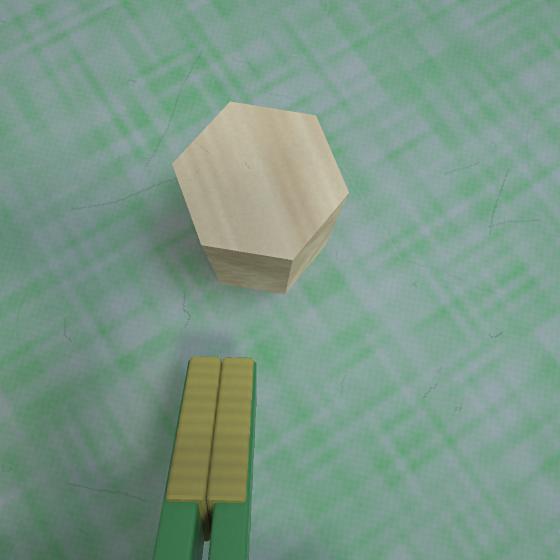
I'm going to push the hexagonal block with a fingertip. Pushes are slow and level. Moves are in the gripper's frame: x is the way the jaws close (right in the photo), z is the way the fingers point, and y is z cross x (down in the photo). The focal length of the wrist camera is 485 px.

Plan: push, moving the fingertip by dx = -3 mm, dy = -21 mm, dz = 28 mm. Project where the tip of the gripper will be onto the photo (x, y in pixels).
(220, 239)

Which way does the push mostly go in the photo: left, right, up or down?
up

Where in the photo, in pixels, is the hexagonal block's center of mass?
(261, 211)

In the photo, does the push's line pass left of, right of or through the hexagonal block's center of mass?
Left of it

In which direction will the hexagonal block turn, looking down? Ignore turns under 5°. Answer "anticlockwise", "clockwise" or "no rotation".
clockwise
